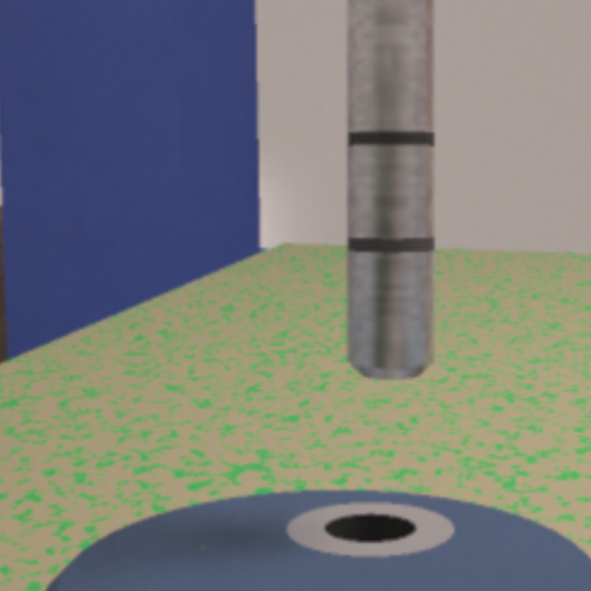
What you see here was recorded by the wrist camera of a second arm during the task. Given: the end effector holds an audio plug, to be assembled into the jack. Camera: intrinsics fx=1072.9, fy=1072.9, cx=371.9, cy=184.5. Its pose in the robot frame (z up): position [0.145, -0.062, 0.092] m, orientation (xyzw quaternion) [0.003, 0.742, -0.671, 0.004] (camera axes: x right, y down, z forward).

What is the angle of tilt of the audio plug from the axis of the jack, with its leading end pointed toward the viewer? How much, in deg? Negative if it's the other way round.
0

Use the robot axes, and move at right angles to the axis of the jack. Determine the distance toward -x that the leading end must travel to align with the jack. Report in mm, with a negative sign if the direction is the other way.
-1.5

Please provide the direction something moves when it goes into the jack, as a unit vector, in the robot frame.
[0.01, 0.10, -0.99]

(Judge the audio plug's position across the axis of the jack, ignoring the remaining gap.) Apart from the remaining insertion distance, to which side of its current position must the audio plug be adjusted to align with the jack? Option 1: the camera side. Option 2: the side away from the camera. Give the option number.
2

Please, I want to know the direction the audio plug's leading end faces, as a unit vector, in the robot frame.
[0.01, 0.10, -0.99]

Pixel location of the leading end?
[390, 374]

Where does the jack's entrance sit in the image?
[370, 528]

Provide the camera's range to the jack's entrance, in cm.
8.3 cm

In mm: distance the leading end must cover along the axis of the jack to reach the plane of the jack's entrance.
11.7 mm

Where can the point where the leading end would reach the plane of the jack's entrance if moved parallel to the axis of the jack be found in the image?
[390, 534]

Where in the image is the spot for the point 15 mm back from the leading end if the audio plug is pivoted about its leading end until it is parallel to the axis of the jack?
[390, 167]
